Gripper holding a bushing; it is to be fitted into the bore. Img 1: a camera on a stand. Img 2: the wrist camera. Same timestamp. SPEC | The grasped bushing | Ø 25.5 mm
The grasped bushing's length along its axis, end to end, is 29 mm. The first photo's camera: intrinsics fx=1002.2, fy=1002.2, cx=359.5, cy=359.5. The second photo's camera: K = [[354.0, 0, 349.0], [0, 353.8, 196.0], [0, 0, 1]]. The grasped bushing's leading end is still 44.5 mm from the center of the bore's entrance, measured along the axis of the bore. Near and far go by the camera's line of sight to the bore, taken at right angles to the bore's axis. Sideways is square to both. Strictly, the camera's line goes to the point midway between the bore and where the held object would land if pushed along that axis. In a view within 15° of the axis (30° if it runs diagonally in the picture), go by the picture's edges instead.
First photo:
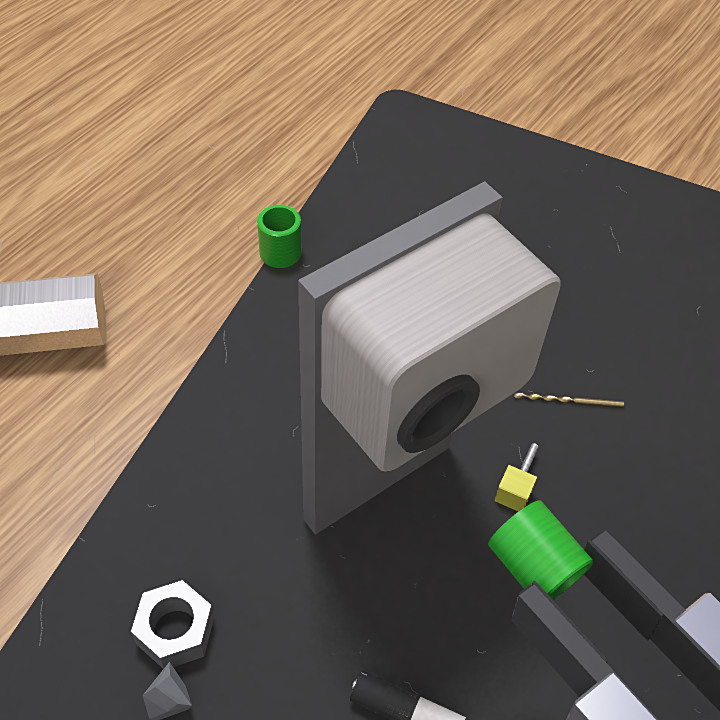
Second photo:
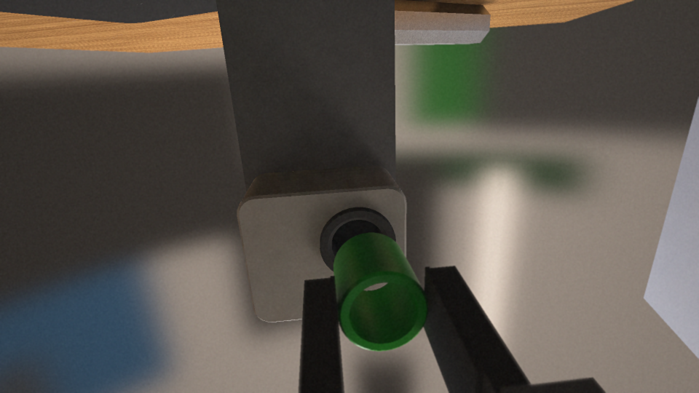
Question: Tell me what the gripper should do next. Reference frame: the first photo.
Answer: Swing the bushing's rear end 3° toward the camera, pivoting on its leading end. Move the bushing 6.3 mm right and 13.9 mm toward the camera. Then slide it straight in.
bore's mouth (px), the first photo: (442, 418)
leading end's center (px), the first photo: (515, 523)
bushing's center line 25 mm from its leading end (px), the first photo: (560, 576)
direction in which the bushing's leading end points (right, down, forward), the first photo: [-0.59, -0.70, 0.40]
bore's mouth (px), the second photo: (358, 245)
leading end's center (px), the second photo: (369, 266)
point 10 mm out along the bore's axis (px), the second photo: (360, 256)
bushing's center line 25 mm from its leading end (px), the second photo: (381, 306)
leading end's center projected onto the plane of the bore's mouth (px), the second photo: (356, 217)
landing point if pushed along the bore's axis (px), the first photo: (439, 438)
